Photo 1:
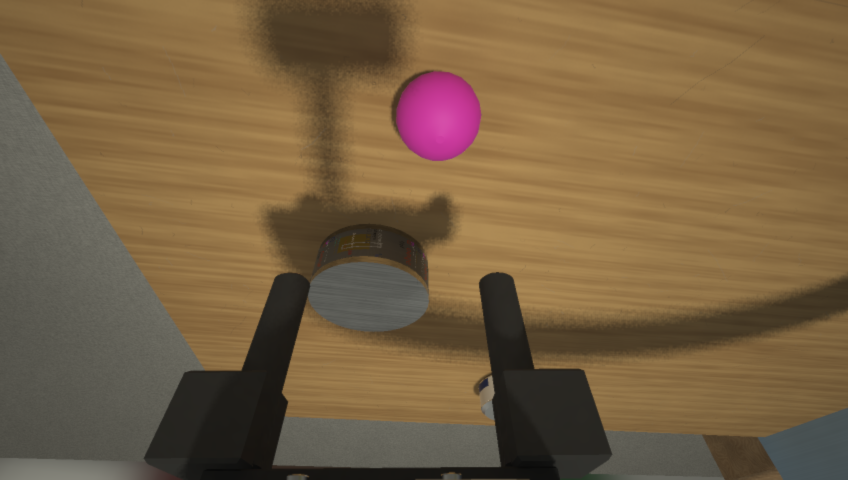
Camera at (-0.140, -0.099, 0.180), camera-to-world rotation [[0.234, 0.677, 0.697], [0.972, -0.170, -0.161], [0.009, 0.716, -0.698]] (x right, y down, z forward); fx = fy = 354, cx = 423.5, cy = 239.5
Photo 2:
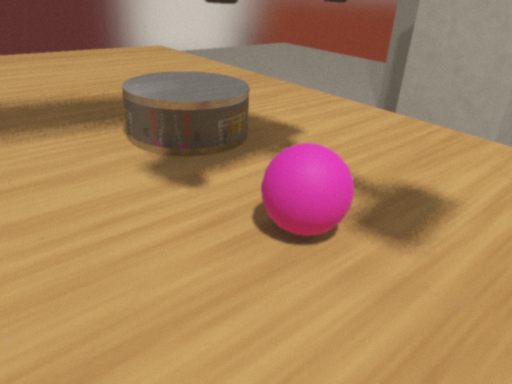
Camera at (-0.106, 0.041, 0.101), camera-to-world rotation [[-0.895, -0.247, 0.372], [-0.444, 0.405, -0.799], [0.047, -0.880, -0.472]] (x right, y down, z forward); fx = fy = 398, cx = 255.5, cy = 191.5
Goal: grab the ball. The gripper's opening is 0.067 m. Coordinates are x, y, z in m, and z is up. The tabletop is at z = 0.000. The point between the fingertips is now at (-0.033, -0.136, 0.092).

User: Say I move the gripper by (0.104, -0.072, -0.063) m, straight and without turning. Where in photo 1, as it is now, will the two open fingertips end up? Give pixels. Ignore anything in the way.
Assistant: (304, 311) and (392, 310)

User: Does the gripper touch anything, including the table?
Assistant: Yes

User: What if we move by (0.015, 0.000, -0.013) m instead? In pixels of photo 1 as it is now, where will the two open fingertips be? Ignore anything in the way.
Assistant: (331, 276) and (479, 276)

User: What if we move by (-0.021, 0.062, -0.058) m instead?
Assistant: (445, 127) and (595, 127)

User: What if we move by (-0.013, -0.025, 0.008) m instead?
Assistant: (226, 287) and (408, 287)

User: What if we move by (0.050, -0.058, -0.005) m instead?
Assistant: (255, 345) and (380, 344)

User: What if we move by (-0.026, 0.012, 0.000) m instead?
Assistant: (308, 229) and (503, 229)

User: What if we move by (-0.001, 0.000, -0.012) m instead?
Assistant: (316, 257) and (474, 257)

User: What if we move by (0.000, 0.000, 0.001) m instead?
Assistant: (310, 282) and (478, 281)

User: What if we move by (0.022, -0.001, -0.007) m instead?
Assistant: (333, 296) and (479, 296)
